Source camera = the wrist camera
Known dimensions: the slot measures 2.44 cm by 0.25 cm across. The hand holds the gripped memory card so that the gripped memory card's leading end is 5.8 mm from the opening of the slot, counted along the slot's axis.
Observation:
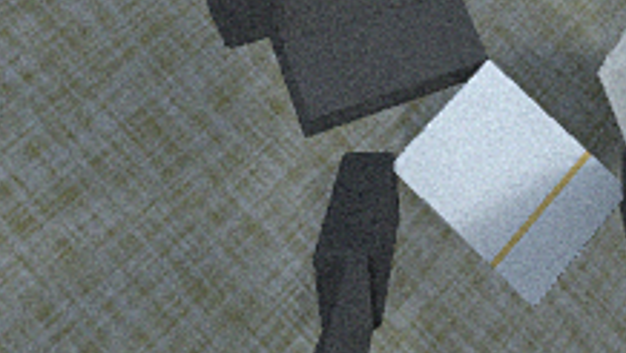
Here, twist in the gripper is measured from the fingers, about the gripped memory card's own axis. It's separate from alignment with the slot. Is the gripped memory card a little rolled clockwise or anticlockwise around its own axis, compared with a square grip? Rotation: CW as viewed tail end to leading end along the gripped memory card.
Clockwise
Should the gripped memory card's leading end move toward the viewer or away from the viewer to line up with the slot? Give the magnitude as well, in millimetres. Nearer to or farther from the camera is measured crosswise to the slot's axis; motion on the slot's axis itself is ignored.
2.9 mm away
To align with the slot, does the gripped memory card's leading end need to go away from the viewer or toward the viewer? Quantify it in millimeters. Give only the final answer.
2.9 mm away
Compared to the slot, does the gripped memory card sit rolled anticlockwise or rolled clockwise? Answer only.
Anticlockwise
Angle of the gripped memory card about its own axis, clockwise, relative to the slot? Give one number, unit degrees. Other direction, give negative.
-16.7
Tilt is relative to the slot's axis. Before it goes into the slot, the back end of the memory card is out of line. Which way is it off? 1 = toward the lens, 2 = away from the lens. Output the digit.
2
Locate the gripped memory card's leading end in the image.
(439, 112)
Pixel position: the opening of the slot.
(398, 97)
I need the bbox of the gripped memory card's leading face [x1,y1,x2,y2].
[389, 59, 488, 166]
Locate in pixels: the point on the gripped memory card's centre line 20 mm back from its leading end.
(527, 195)
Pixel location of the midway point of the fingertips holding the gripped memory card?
(509, 182)
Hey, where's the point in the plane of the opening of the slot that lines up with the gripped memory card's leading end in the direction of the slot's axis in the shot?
(427, 81)
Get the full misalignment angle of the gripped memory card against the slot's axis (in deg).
25.0
